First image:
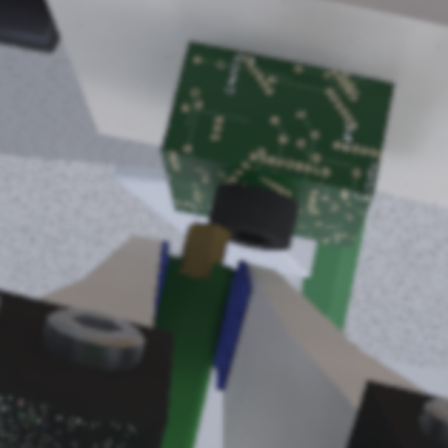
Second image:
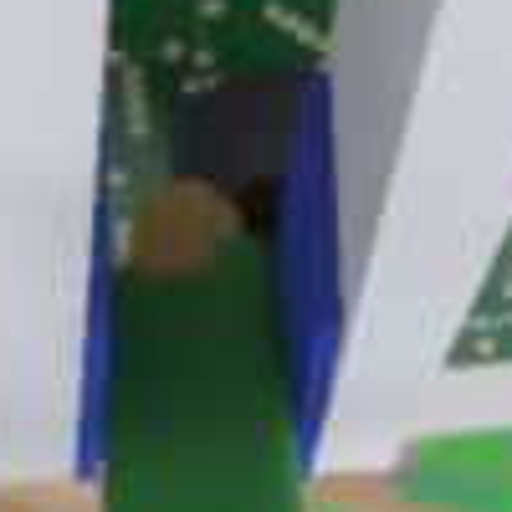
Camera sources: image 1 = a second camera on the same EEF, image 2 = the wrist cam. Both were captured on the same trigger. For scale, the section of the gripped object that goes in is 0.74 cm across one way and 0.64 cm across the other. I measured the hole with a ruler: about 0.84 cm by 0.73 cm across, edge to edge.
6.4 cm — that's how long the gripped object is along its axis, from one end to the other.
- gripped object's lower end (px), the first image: [209, 228]
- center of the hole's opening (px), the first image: [248, 237]
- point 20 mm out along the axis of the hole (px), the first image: [221, 356]
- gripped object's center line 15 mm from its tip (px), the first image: [188, 316]
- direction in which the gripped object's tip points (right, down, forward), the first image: [0.23, -0.95, 0.20]
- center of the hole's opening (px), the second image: [285, 221]
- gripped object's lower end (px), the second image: [181, 221]
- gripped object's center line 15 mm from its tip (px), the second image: [192, 374]
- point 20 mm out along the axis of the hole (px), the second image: [308, 428]
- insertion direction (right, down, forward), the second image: [0.00, -0.71, 0.71]
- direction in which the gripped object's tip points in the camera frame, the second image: [0.00, -0.71, 0.71]
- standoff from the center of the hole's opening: 0.1 mm
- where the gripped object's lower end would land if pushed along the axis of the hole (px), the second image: [181, 220]
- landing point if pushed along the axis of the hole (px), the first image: [209, 227]
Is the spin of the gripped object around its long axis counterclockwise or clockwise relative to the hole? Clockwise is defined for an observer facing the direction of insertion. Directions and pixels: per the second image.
counterclockwise
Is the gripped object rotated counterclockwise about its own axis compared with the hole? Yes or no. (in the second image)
yes
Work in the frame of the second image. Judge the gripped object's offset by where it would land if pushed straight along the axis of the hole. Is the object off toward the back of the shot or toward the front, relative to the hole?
Toward the front
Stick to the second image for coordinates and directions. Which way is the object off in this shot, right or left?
It's off to the left.
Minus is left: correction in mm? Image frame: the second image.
6.5 mm
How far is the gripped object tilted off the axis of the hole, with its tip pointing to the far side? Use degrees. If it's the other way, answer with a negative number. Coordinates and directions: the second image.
0
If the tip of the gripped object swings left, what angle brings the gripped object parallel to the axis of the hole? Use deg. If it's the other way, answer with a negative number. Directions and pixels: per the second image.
0
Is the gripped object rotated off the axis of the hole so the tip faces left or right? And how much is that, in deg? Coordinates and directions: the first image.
0°
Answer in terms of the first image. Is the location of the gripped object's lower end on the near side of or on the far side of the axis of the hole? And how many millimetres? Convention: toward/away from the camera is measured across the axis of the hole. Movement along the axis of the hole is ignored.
0.6 mm to the near side
